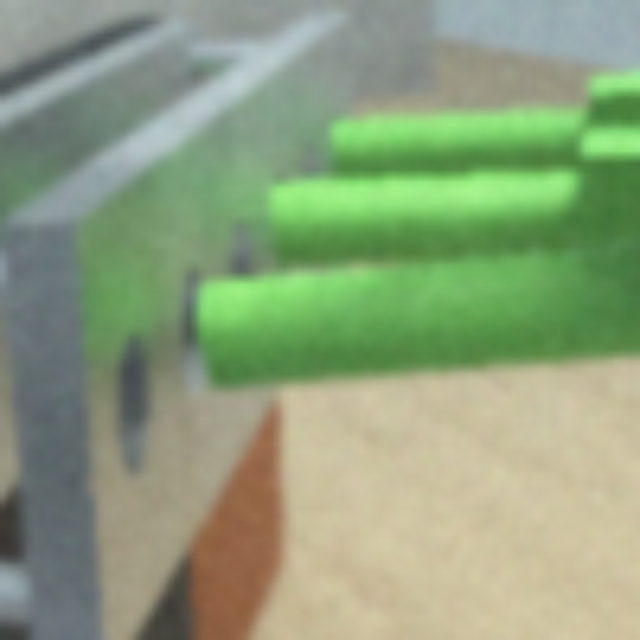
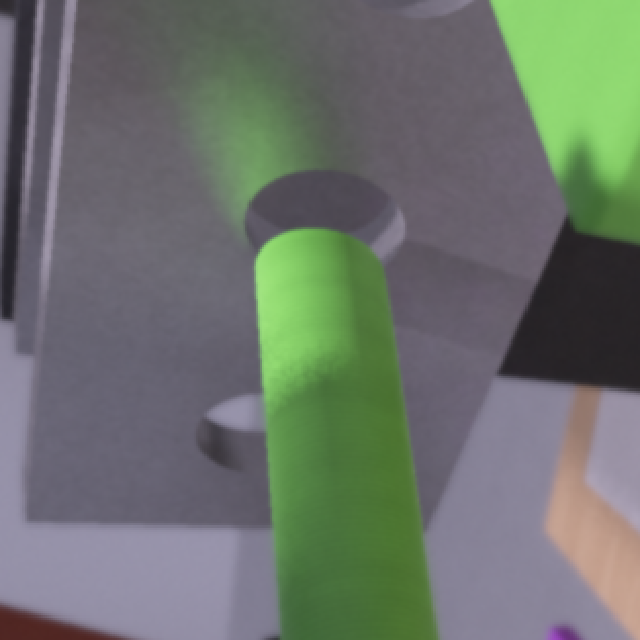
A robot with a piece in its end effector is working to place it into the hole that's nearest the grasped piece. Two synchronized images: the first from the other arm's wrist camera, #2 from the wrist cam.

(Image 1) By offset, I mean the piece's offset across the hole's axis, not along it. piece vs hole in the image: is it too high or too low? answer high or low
low

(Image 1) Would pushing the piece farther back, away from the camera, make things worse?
No

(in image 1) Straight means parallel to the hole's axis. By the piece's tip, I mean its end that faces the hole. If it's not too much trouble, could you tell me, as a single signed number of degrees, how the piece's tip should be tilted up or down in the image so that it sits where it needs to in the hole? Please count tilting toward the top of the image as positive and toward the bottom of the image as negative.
+4°

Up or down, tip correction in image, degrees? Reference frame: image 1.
Up 4°
